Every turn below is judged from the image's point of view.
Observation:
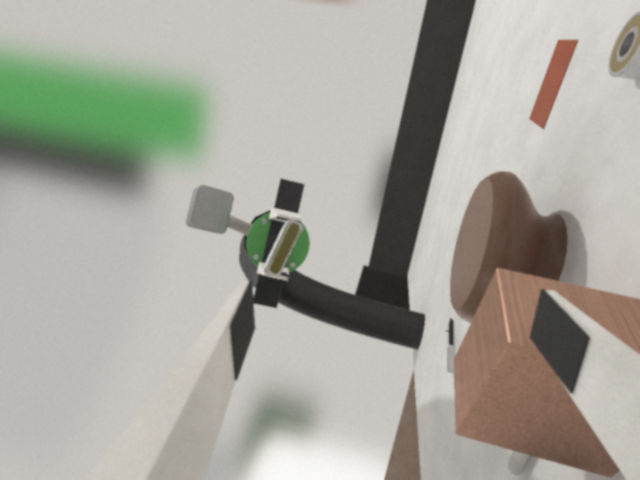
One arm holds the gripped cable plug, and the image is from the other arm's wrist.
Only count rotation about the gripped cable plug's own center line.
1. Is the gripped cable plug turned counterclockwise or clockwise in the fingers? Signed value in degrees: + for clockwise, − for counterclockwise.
+13
